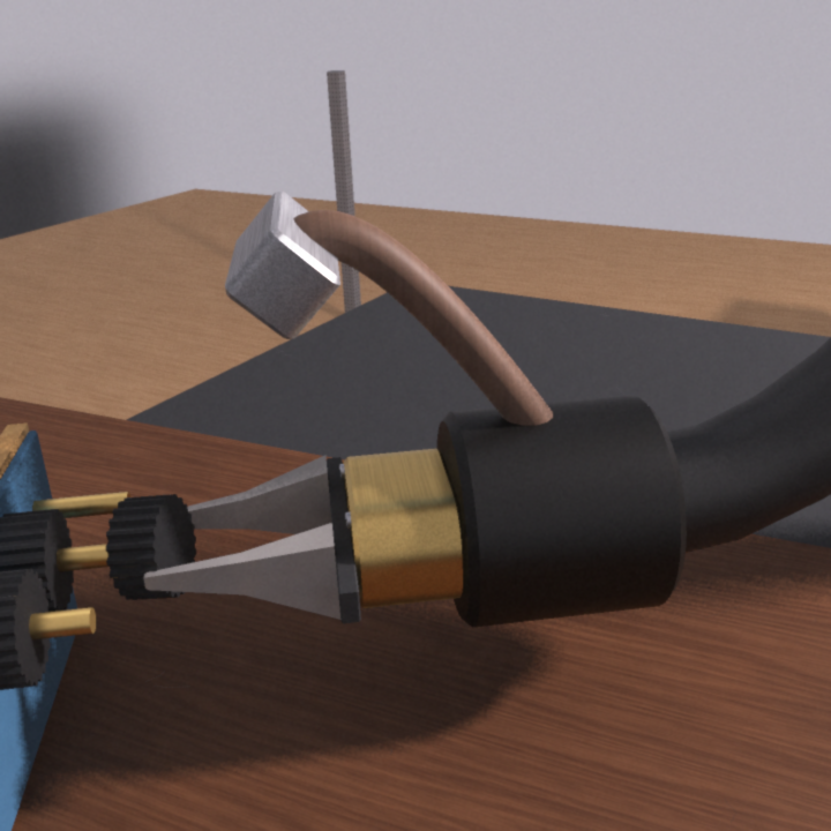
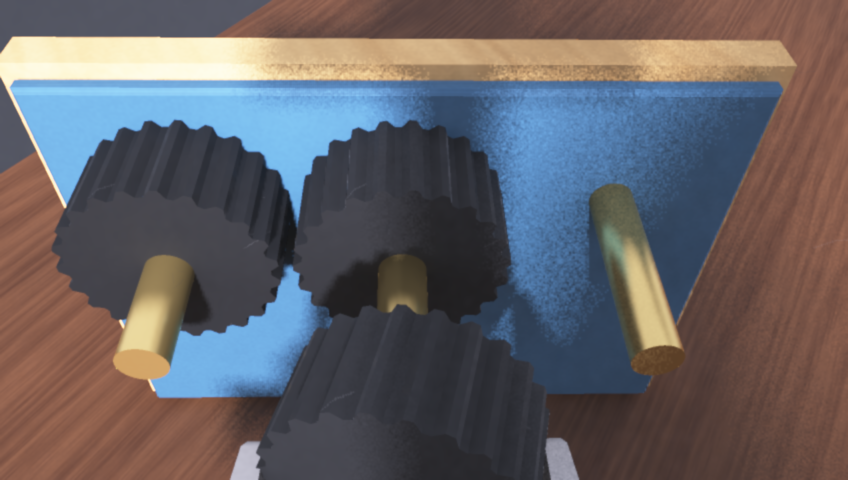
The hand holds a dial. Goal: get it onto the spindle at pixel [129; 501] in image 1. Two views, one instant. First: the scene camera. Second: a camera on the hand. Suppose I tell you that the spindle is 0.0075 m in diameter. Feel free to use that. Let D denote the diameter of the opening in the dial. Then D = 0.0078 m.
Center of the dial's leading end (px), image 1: (130, 548)
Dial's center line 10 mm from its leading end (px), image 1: (158, 546)
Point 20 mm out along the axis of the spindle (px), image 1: (184, 496)
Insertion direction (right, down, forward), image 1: [-0.99, 0.09, -0.10]
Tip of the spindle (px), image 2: (657, 360)
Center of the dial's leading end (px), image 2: (421, 395)
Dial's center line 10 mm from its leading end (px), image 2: (403, 459)
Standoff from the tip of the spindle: 0.5 cm
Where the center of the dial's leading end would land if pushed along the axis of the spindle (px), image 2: (420, 361)
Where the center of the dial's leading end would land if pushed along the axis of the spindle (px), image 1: (114, 550)
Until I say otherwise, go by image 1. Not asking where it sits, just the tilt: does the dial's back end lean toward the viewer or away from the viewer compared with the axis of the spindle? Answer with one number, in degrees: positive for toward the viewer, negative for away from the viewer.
15.1
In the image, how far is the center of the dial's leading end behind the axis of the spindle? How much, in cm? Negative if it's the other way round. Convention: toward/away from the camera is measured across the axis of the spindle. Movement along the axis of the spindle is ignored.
-2.9
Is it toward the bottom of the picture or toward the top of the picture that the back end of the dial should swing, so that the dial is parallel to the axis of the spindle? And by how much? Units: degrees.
1.4 degrees up
